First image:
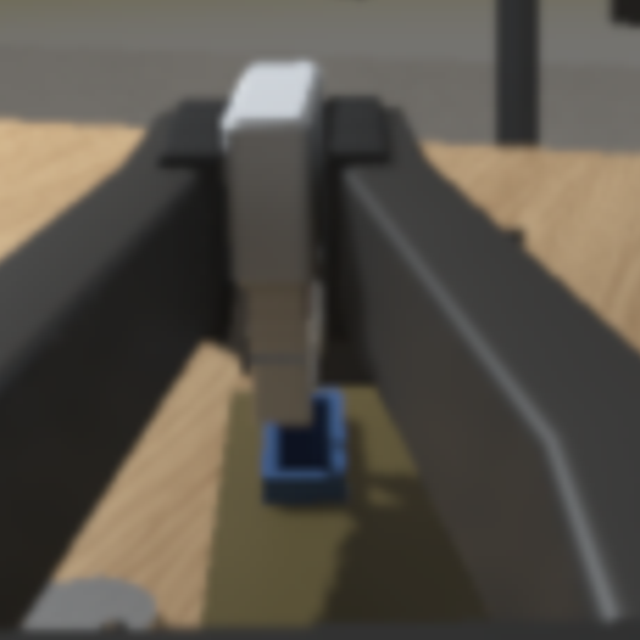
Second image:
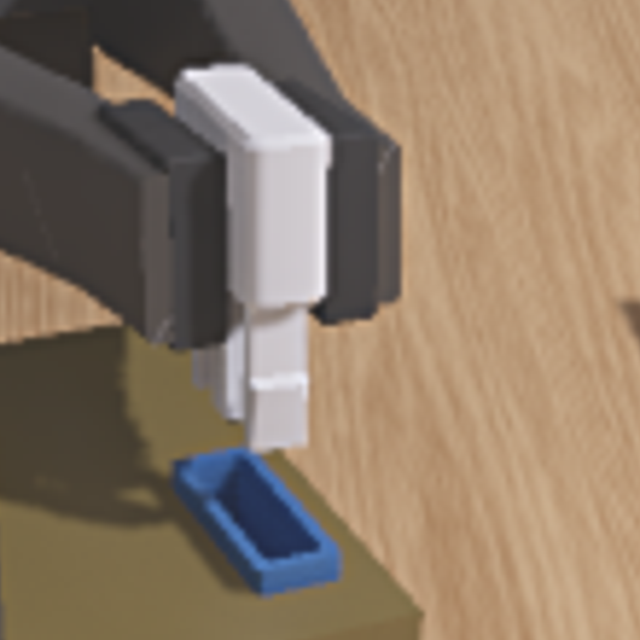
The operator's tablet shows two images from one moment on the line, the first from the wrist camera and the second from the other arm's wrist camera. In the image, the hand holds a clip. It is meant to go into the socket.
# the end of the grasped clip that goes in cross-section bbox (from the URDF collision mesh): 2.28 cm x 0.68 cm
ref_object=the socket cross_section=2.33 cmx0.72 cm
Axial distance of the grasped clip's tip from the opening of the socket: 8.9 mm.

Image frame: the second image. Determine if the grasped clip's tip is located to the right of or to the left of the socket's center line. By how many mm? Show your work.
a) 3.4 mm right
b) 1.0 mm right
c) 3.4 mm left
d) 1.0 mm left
Bottom at (247, 412), socket at (254, 505)
Gap along the axis ≈ 8.9 mm
Pushed straight in, it lands at (245, 478)
Its miss has a component of 9.0 px left
Scale that way ≈ 8.58 px/mm
Offset = 9.0 / 8.58 = 1.0 mm
=> d

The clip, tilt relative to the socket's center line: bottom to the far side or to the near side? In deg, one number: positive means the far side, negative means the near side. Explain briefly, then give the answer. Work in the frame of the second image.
If it were straight, the clip would be seen about 61° from end-on
It's seen about 65° from end-on
Its upper end leans 65 - 61 = 4° to the far side, so its bottom points to the near side
=> -4

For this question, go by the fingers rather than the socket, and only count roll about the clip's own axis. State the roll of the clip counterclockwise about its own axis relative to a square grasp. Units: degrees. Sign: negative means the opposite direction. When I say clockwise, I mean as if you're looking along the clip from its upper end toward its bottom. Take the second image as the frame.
-3

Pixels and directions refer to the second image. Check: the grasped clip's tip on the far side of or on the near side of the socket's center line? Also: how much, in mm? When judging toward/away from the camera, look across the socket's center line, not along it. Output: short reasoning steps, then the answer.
The second image: bottom at (247, 412), socket at (254, 505)
The first image: bottom at (289, 384), socket at (304, 431)
Let g be the gap along the axis, d the offset away from the second image's camera, and s the offset to the right in the second image
s ≈ -1.0 mm
In the second image it looks 10.8 mm out along the axis: 0.85 g + 0.52 d = 10.8
In the first image it looks 5.7 mm out along the axis: 0.92 g - 0.37 d + 0.17 s = 5.7
Solving: g = 8.9 mm, d = 6.2 mm
=> Far side, 6.2 mm
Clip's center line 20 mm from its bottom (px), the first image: (282, 232)
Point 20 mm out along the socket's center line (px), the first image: (300, 282)
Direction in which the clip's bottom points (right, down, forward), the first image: [0.04, 0.97, 0.26]
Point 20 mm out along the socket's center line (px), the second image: (258, 352)
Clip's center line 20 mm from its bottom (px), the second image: (248, 251)
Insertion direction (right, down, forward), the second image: [-0.05, 0.87, 0.48]
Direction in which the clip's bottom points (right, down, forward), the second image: [-0.03, 0.91, 0.42]
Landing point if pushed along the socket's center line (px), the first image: (291, 452)
